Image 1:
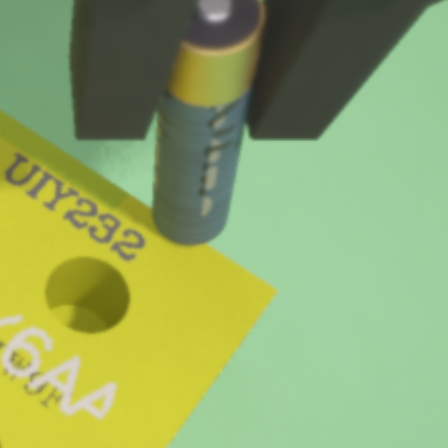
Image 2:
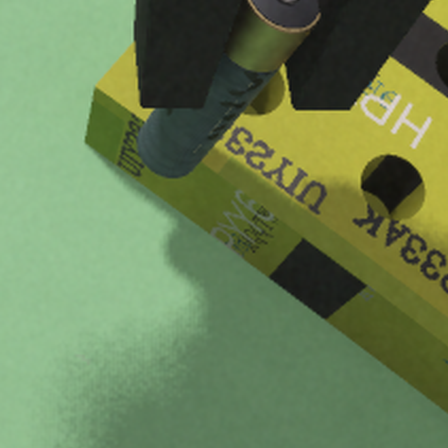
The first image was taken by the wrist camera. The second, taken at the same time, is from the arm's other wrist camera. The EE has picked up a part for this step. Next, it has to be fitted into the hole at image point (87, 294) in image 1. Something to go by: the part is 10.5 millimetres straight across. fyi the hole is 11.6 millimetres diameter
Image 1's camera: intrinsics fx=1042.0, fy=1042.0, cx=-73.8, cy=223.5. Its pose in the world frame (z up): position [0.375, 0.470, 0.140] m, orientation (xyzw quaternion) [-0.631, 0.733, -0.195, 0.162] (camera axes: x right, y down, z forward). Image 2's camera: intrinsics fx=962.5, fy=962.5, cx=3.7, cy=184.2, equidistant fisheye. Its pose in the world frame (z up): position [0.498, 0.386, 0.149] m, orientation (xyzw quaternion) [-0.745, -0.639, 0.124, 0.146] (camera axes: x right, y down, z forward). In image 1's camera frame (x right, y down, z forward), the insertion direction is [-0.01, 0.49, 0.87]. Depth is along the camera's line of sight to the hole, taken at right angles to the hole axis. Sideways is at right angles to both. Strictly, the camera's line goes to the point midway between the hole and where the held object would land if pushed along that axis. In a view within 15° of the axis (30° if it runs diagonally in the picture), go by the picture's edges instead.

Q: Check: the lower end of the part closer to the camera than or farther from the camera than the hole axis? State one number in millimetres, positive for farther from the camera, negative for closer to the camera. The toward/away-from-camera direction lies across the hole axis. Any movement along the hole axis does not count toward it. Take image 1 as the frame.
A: 17.4
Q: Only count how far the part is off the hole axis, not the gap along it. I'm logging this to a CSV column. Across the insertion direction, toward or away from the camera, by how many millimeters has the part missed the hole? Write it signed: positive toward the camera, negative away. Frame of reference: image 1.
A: -17.4
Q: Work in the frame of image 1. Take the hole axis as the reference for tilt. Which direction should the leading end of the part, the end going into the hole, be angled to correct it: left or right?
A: left
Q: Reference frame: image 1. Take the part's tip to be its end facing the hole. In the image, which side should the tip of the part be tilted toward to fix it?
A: Left
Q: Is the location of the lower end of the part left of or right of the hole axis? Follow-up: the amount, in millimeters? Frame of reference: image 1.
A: 8.8 mm right
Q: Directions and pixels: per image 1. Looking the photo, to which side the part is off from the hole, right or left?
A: Right
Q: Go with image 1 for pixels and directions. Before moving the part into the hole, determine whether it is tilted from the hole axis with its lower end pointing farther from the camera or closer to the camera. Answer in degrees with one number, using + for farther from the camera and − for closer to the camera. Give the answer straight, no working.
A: 5
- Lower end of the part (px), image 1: [189, 213]
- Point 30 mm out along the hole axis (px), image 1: [126, 177]
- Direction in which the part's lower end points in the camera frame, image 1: [0.16, 0.47, 0.87]
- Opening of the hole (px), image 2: [251, 84]
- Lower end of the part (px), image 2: [167, 148]
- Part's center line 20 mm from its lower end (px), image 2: [213, 88]
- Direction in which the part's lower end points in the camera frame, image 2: [-0.17, 0.38, 0.91]
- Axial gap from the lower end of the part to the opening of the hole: 1.0 mm
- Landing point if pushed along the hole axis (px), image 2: [166, 151]
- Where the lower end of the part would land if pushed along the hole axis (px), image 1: [188, 217]
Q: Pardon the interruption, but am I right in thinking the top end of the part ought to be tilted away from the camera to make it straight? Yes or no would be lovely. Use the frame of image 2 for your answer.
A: No
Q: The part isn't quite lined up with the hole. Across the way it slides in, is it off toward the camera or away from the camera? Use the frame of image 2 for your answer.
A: toward
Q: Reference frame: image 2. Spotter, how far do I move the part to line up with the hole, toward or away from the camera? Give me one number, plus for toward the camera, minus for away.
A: -17.6 mm
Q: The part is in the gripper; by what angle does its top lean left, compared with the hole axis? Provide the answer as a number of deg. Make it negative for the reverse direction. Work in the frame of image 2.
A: -8
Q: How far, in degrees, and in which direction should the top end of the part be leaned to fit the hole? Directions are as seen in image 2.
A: 8° to the left
